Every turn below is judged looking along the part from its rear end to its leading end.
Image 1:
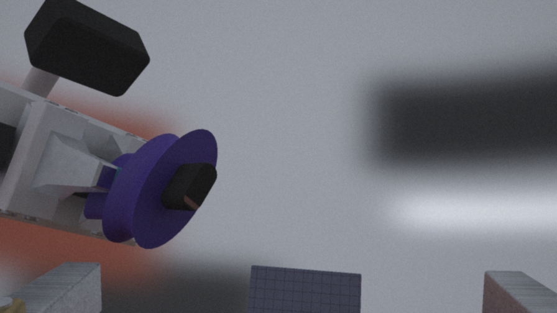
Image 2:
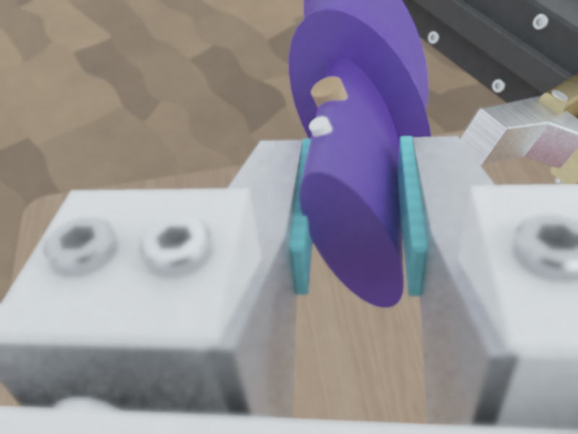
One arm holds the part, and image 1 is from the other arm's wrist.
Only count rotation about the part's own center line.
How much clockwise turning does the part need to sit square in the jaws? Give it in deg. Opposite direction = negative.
19

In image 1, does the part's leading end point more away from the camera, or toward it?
toward

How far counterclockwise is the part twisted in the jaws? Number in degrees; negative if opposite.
19
